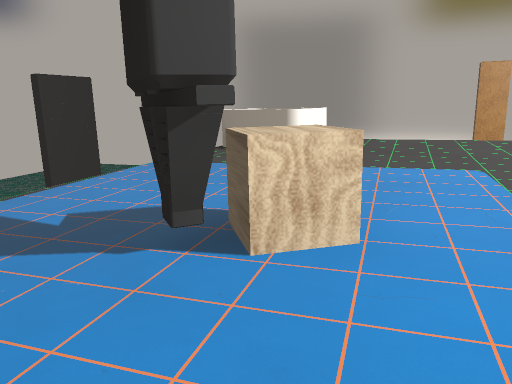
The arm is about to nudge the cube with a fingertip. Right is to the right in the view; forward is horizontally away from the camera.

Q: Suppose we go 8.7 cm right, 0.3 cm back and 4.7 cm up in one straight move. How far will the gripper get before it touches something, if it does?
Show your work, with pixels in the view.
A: Path of the gripper's tip: [182, 220] to [385, 109]
Height above the table: 1.3 cm to 6.0 cm
After 1.9 cm, a finger hits the cube at [247, 134].
Answer: About 1.9 cm
